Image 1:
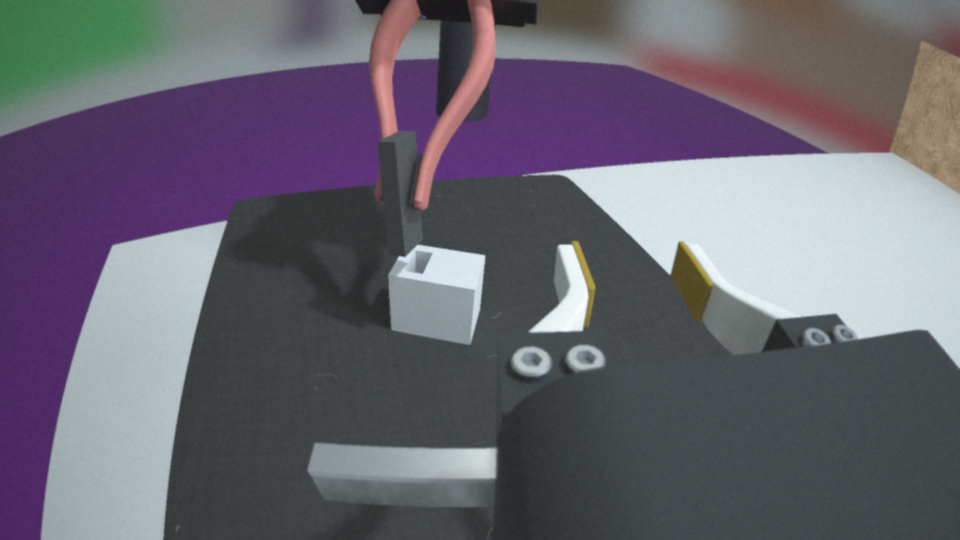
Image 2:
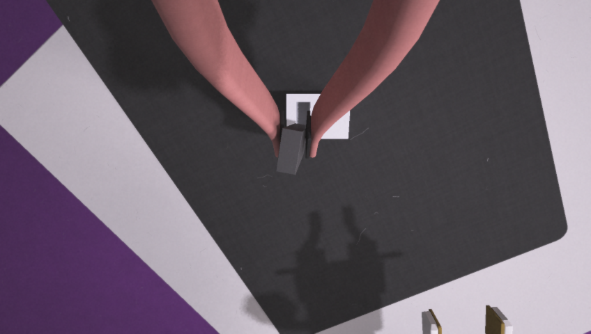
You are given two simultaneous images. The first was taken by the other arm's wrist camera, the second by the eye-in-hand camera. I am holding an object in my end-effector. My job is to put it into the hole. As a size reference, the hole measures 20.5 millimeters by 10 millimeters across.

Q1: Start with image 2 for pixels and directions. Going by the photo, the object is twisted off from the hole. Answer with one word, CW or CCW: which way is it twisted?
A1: CW
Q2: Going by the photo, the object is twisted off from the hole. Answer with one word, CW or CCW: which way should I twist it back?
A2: CCW
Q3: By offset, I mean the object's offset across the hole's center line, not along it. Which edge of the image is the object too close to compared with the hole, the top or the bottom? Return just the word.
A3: bottom
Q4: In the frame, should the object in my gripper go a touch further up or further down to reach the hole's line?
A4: up
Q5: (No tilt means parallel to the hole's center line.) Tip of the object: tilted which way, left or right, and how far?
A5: 5.7° to the right
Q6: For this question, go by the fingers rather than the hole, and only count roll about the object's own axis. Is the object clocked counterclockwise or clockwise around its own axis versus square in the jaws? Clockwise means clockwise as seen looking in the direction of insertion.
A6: clockwise
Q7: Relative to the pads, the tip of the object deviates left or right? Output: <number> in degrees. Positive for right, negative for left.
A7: 5.7
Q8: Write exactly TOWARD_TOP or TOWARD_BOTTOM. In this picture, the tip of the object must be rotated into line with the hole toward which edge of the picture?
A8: TOWARD_TOP
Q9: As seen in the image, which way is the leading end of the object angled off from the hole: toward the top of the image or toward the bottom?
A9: bottom
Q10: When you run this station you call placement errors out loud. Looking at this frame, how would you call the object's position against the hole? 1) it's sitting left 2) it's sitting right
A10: 1
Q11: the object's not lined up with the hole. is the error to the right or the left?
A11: to the left
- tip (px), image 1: [406, 247]
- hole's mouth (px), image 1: [419, 261]
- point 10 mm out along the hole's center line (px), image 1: [419, 245]
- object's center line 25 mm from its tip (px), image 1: [402, 199]
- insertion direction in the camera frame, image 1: [-0.07, 0.82, 0.57]
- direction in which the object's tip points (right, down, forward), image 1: [0.01, 0.87, 0.50]
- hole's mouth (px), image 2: [303, 116]
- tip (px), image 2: [299, 138]
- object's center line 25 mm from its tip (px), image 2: [295, 143]
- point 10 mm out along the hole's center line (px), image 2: [303, 118]
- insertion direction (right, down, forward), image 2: [0.00, -0.28, 0.96]
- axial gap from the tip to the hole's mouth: 1.64 cm
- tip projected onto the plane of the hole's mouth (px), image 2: [299, 135]
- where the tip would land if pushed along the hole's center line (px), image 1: [406, 274]
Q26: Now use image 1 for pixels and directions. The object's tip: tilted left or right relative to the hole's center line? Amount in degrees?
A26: 4.3° right
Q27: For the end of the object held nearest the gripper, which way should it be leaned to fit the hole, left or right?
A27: right
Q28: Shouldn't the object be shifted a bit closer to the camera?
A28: No
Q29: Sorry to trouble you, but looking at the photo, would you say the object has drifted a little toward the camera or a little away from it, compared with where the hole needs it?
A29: toward
